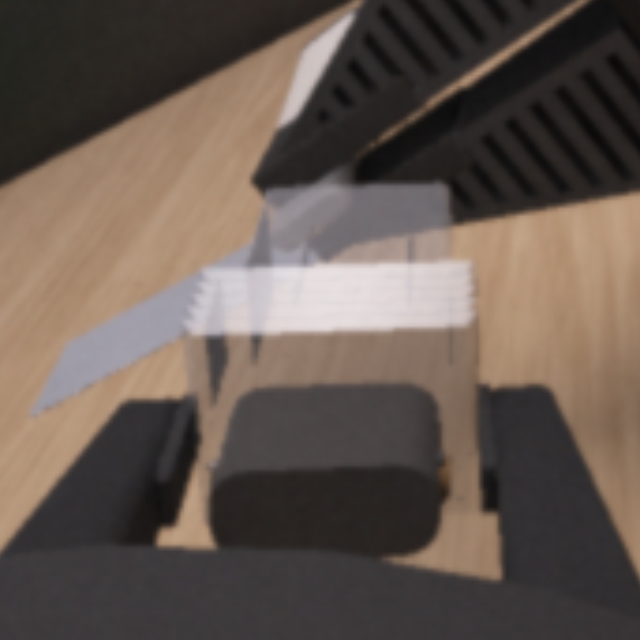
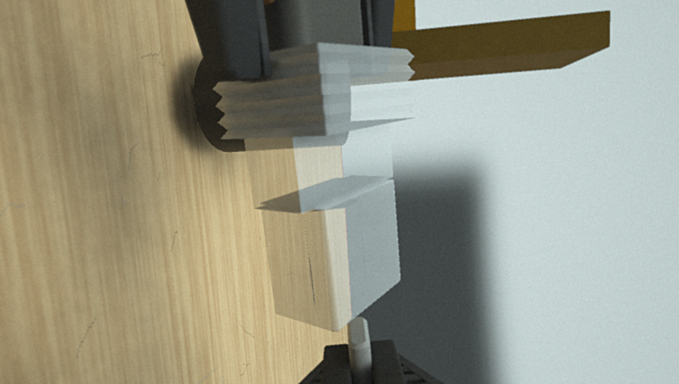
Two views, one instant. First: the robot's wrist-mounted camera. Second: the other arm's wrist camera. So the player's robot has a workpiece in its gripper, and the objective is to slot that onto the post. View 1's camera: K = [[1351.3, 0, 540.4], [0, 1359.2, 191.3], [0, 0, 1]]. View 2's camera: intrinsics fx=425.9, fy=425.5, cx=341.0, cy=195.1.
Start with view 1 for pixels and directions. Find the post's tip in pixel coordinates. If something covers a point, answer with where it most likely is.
[309, 221]

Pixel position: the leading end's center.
[361, 238]

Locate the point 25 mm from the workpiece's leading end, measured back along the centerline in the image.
[348, 334]

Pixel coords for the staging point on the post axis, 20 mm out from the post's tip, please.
[294, 289]

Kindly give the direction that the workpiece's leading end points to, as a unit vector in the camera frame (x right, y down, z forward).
[-0.07, -0.37, 0.92]

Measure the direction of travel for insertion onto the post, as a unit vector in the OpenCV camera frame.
[-0.07, -0.37, 0.92]

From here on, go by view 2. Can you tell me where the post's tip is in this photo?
[357, 329]

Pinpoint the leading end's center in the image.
[341, 296]

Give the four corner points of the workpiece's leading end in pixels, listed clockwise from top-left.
[273, 314], [344, 268], [402, 280], [336, 334]

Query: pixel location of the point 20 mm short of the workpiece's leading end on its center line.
[330, 192]

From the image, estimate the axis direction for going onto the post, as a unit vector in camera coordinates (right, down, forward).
[0.09, 0.97, 0.22]

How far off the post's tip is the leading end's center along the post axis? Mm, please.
11.6 mm

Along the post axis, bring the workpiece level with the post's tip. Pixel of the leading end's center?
[347, 351]

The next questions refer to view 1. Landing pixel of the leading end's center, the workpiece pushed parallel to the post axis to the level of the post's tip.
[365, 202]

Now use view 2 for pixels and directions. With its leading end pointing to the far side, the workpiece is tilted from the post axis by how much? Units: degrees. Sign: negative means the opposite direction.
0

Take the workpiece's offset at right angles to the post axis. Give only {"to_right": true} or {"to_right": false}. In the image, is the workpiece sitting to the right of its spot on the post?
{"to_right": false}

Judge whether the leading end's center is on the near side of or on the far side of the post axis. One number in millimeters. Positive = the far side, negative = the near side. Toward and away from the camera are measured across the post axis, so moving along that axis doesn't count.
-7.5

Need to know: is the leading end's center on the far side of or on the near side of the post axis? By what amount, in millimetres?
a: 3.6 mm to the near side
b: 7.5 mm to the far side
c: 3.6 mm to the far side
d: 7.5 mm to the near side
d

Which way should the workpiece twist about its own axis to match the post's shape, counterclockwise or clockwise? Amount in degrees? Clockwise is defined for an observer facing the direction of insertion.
37° counterclockwise

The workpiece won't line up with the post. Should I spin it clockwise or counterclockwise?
Spin it 37° counterclockwise.

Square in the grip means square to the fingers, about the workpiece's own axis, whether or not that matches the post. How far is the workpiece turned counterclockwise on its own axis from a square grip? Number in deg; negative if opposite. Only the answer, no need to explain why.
0

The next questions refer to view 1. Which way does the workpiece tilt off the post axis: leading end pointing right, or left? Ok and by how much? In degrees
0°
